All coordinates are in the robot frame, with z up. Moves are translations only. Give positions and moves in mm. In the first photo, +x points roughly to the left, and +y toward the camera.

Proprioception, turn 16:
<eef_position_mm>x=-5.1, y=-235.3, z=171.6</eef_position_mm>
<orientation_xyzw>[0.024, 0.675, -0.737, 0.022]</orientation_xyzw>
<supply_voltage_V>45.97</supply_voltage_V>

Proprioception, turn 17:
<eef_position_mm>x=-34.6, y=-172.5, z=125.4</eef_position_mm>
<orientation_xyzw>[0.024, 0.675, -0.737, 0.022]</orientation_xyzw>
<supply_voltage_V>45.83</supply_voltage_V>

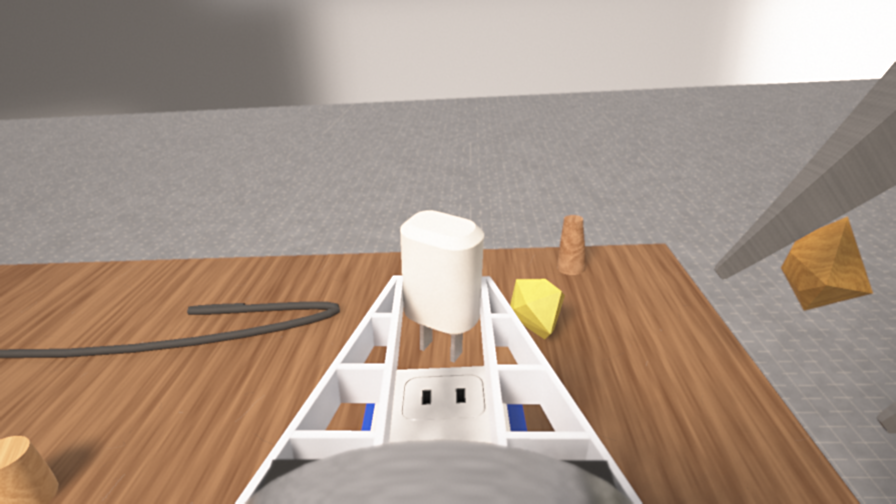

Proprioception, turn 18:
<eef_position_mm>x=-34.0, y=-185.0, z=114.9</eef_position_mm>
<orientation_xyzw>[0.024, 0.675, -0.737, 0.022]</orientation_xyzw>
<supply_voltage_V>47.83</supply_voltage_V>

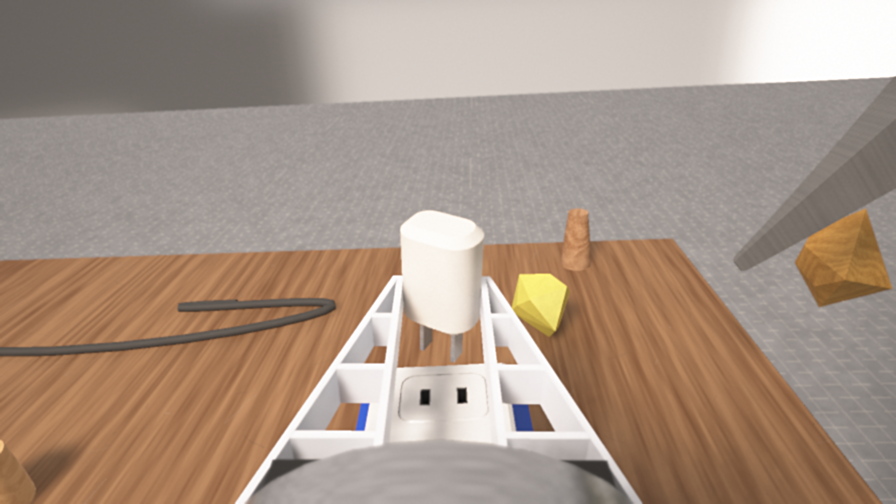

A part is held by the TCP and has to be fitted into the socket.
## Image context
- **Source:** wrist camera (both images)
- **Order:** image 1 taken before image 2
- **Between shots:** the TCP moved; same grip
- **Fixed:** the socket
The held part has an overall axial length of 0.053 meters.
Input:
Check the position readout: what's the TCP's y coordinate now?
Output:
-185.0
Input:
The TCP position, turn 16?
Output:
x=-5.1, y=-235.3, z=171.6
